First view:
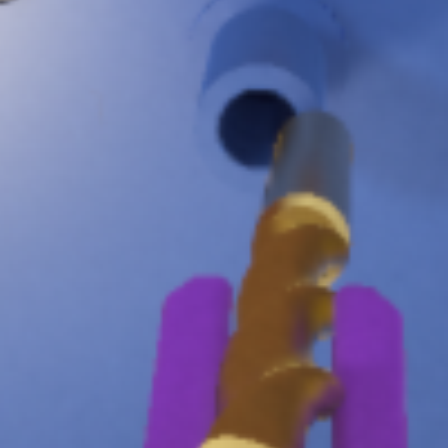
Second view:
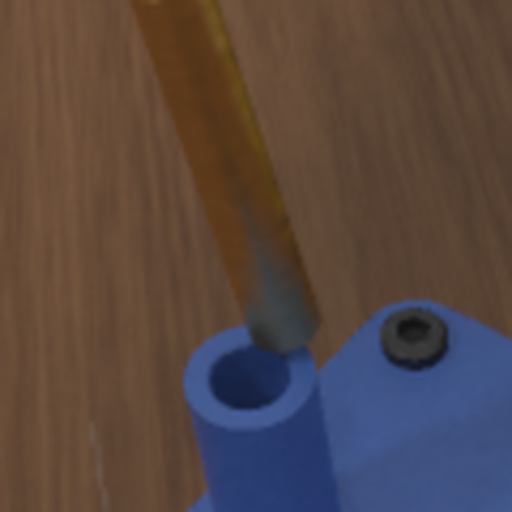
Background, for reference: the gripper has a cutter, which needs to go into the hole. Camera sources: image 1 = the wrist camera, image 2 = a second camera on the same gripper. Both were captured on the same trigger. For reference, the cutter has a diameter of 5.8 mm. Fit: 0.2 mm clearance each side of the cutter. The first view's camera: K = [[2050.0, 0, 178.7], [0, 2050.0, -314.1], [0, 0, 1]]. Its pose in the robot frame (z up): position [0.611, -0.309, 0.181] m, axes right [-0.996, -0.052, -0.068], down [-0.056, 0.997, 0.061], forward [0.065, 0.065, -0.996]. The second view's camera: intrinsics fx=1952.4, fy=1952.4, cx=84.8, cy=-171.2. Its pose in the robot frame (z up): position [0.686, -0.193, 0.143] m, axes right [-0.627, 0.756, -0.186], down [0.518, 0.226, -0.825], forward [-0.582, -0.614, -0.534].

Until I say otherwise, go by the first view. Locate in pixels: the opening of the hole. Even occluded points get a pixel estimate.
(259, 129)
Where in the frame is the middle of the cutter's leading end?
(314, 147)
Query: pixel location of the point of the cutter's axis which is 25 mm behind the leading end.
(305, 211)
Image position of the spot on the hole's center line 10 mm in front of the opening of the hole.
(255, 168)
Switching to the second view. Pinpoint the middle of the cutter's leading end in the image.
(286, 329)
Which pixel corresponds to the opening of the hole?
(249, 375)
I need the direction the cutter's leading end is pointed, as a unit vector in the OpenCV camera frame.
[0.29, 0.83, 0.47]
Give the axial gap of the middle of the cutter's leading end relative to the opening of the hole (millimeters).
1.4 mm
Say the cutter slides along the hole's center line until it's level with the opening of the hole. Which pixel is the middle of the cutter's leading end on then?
(288, 341)
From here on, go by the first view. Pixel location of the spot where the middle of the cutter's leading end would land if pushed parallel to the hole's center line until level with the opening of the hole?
(314, 142)
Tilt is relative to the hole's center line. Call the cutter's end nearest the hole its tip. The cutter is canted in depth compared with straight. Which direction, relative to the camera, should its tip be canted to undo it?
Toward the camera
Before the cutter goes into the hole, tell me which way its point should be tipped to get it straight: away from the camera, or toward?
Toward
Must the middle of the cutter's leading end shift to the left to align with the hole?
Yes
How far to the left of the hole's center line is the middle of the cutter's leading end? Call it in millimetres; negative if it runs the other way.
-4.3
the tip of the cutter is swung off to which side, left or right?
right
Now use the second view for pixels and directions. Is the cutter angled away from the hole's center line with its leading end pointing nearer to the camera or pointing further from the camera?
Nearer
